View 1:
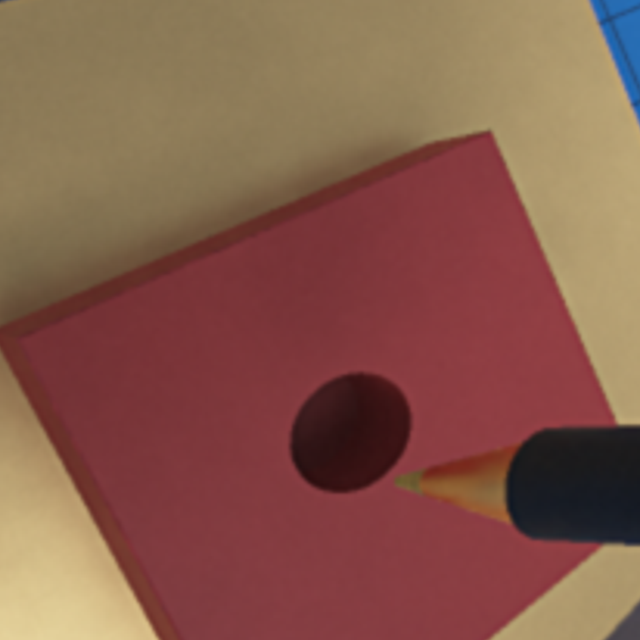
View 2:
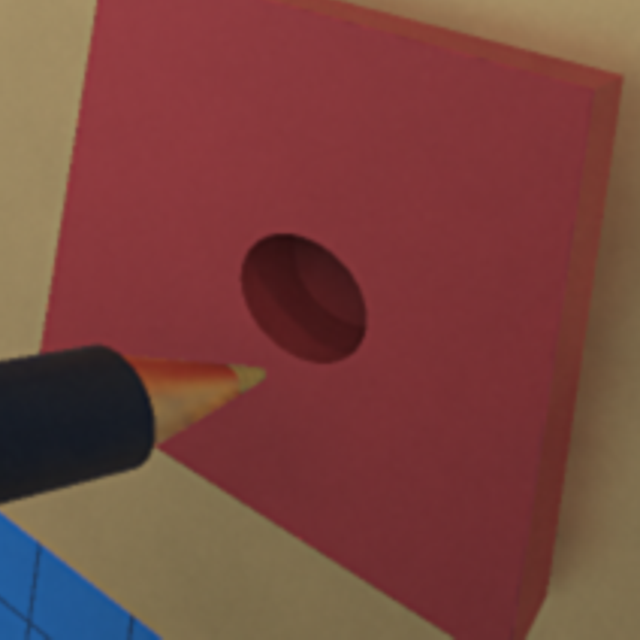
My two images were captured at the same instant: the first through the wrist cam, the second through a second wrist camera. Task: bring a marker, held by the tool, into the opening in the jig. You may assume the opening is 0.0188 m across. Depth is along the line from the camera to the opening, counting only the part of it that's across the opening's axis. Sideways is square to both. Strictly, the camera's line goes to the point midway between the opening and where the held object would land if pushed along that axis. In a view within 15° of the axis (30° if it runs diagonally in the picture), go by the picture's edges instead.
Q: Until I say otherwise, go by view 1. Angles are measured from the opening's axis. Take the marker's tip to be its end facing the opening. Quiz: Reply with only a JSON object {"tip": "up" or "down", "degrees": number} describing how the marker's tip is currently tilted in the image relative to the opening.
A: {"tip": "down", "degrees": 9.1}

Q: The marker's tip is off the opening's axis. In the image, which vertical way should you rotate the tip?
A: Up

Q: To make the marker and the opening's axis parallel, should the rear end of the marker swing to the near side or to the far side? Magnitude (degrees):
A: near side, 8.4 degrees

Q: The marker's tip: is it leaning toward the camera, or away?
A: toward

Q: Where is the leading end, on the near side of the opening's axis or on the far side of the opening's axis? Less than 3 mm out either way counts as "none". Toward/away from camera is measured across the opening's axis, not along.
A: near side
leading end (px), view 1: (398, 481)
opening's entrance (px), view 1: (353, 431)
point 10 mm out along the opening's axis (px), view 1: (376, 438)
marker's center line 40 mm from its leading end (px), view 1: (601, 483)
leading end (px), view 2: (261, 373)
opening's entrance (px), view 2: (301, 297)
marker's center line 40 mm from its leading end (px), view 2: (56, 417)
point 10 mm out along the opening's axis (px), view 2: (277, 311)
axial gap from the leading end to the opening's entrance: 3.28 cm
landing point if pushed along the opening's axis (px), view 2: (342, 318)
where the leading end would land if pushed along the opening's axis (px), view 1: (315, 453)

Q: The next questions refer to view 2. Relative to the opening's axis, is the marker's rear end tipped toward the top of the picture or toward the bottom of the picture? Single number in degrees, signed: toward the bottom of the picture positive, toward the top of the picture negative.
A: -3.7

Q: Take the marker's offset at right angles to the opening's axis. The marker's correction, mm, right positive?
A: -5.8 mm

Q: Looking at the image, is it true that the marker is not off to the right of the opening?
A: No
